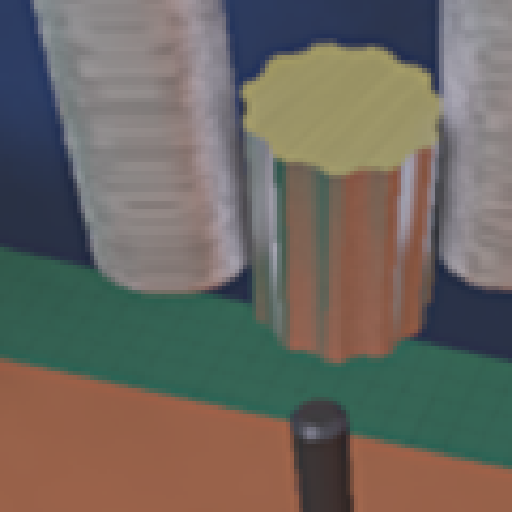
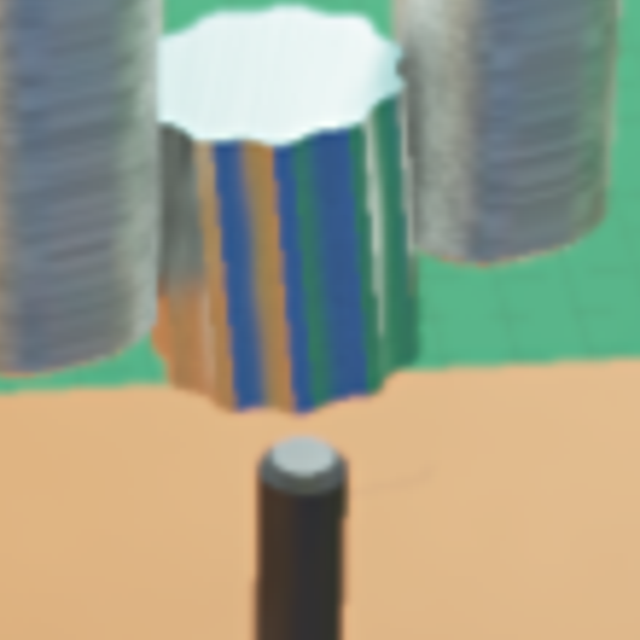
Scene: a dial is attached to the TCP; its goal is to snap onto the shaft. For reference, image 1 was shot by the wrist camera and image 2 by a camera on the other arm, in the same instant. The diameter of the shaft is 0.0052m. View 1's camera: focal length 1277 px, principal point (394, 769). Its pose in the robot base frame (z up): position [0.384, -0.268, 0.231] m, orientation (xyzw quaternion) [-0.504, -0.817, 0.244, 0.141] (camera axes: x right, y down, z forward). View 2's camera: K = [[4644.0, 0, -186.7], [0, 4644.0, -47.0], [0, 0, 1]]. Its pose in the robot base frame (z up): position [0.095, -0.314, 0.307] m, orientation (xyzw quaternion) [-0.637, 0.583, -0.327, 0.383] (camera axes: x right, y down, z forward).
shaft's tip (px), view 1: (318, 412)
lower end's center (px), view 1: (340, 296)
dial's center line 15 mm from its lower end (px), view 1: (343, 130)
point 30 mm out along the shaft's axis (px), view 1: (289, 71)
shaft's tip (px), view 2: (303, 455)
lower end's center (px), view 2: (288, 342)
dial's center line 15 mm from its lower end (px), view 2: (269, 103)
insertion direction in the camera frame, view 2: [0.03, 0.87, 0.49]
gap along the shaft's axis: 9.9 mm
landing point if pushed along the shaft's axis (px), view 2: (285, 490)
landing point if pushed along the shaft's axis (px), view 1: (346, 391)
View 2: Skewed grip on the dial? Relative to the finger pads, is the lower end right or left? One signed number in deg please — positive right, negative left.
+4
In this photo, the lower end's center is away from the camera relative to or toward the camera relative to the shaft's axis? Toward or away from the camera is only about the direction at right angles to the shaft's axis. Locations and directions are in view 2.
toward
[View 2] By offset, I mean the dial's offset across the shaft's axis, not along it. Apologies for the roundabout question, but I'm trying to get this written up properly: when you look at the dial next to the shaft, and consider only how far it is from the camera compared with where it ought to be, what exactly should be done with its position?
Move it farther from the camera
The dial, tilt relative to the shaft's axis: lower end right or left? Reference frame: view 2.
right
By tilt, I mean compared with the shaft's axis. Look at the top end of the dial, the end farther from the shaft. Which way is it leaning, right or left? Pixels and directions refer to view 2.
Left
